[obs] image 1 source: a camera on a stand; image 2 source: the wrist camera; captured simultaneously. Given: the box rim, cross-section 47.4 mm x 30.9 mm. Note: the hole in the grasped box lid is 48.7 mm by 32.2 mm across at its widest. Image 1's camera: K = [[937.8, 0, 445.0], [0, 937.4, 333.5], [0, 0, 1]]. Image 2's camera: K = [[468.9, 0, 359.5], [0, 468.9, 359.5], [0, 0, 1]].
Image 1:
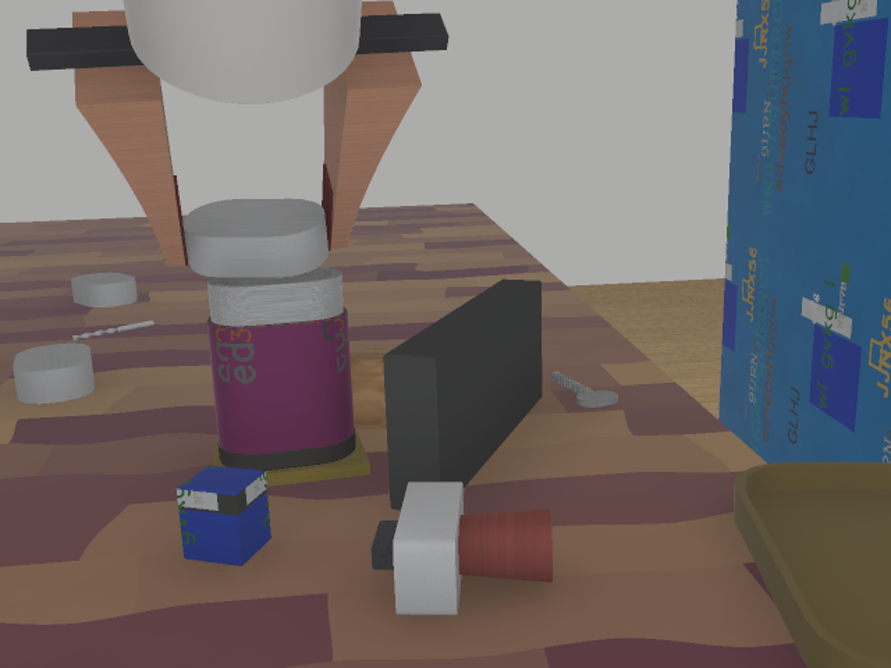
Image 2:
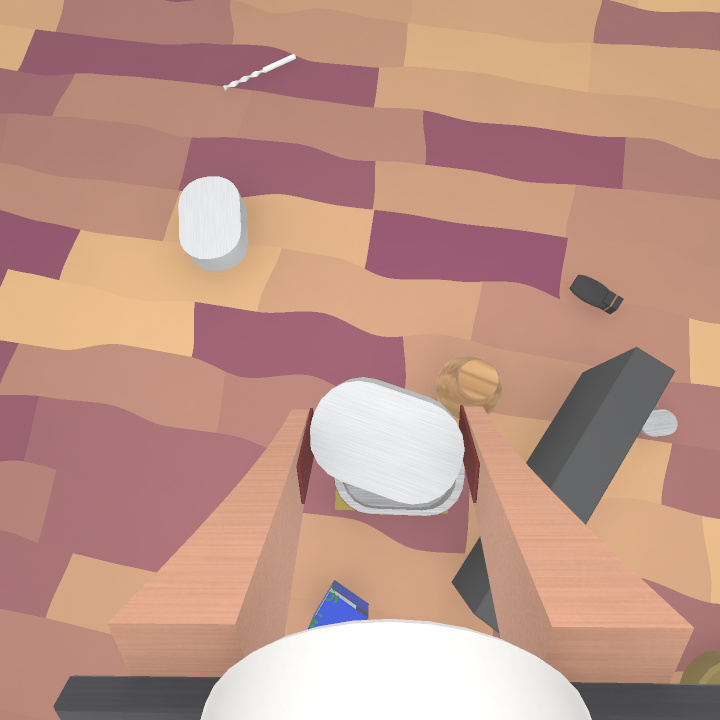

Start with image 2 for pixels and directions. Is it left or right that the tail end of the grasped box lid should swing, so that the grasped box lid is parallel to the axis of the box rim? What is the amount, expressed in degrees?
4.4° right
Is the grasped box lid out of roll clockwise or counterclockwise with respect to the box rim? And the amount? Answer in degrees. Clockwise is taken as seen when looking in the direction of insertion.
17.6° clockwise
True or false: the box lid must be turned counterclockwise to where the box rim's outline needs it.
True
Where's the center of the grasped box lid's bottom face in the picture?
(387, 432)
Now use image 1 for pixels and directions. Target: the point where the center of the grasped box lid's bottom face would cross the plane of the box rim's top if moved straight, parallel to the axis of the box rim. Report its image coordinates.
(261, 271)
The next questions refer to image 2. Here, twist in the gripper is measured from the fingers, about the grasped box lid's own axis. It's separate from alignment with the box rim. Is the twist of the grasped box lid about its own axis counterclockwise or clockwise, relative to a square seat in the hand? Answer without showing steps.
Clockwise
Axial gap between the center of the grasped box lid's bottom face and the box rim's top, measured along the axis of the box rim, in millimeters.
5.3 mm
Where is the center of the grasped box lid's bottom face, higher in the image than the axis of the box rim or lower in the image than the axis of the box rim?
Higher
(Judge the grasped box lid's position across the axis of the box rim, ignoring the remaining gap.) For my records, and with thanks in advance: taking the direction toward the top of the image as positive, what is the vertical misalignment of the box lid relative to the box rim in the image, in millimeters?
+13.2 mm
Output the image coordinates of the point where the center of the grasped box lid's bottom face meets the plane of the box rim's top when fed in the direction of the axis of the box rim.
(387, 434)
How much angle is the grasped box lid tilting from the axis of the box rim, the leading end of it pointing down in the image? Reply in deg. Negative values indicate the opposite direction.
-15.7
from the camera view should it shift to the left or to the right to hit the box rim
to the right
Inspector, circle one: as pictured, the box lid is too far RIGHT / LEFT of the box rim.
Left
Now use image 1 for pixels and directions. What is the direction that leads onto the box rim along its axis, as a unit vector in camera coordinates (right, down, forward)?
[0.03, 0.97, 0.25]
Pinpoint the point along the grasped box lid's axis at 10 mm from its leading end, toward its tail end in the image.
(256, 232)
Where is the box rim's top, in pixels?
(275, 276)
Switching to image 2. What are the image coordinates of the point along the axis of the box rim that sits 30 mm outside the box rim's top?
(404, 470)
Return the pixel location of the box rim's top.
(398, 470)
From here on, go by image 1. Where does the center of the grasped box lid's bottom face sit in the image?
(259, 257)
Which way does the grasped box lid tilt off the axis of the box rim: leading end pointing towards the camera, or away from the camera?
Away
